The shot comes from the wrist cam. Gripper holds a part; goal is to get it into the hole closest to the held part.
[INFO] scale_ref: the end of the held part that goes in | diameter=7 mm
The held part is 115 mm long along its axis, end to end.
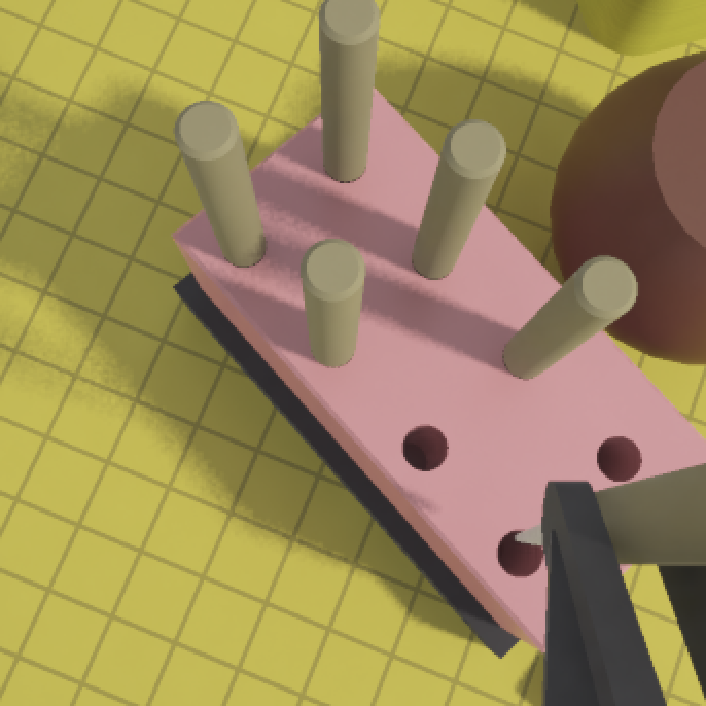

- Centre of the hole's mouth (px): [520, 553]
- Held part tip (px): [518, 537]
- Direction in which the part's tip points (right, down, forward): [-0.07, 0.23, 0.97]
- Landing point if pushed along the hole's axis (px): [504, 536]
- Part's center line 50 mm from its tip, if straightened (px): [583, 542]

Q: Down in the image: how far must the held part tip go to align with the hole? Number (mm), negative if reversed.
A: +3.5

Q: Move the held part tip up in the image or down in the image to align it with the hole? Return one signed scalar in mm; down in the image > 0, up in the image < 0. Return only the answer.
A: +3.5

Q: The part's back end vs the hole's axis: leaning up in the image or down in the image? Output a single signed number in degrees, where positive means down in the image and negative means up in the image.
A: -2

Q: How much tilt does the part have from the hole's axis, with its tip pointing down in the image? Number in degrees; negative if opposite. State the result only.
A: +2

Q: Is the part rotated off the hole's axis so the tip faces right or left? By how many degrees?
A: Left, 1 deg

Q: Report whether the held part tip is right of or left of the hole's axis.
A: Left
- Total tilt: 2 deg
